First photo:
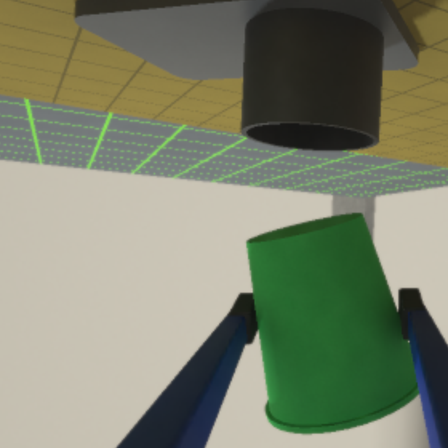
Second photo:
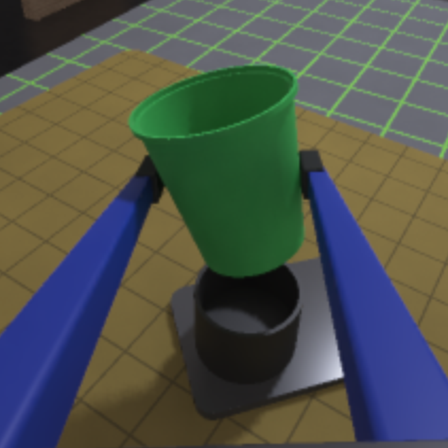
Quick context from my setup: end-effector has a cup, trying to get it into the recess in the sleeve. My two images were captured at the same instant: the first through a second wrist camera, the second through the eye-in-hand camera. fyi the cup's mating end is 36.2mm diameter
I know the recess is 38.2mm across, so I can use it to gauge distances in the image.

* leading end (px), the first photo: x=304, y=227
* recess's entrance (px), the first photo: x=310, y=138
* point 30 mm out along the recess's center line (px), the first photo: x=306, y=237
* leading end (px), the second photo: x=253, y=241
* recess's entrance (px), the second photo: x=248, y=289
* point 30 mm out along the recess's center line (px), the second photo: x=252, y=232
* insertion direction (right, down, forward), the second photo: [-0.05, 0.81, 0.59]
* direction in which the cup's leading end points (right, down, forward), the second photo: [0.22, 0.87, 0.44]
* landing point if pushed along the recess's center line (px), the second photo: x=249, y=291
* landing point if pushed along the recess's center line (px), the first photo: x=308, y=137

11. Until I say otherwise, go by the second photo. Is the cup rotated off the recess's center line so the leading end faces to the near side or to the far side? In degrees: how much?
near side, 9°

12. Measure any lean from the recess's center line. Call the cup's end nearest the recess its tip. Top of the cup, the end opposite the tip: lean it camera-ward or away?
Camera-ward

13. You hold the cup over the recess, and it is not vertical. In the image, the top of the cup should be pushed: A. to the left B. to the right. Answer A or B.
B

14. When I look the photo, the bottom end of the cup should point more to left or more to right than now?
left

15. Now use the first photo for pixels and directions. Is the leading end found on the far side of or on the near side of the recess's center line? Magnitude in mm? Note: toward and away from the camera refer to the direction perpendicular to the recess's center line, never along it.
near side, 0.9 mm
